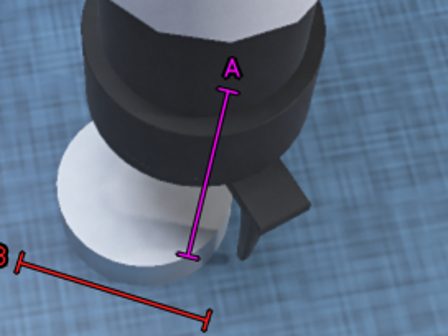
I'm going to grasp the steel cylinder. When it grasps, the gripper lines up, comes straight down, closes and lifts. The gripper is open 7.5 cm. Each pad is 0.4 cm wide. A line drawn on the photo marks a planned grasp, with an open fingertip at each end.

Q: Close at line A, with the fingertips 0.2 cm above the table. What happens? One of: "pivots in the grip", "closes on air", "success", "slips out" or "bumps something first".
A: bumps something first
